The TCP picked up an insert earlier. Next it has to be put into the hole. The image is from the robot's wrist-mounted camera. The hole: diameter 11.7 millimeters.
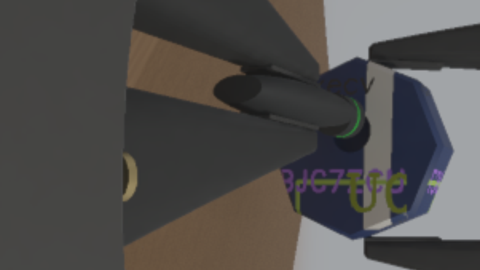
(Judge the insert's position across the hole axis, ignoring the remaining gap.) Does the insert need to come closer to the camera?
Yes.

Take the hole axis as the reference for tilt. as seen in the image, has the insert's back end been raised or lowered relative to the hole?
it's been lowered.

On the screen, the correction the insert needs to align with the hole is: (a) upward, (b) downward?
(b) downward

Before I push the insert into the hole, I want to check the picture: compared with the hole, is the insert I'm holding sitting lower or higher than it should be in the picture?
higher

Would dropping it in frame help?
Yes
